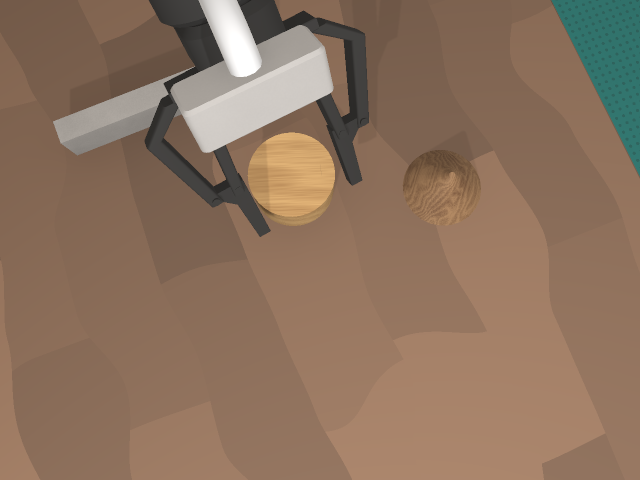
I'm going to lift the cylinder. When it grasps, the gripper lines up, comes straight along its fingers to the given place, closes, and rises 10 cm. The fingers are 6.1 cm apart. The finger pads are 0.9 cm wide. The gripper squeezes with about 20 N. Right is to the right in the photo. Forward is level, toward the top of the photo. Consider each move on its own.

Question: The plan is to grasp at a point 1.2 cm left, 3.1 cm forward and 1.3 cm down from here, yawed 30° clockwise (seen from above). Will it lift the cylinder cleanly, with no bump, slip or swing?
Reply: Yes.

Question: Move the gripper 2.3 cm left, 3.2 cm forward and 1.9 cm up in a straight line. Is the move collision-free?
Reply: Yes.
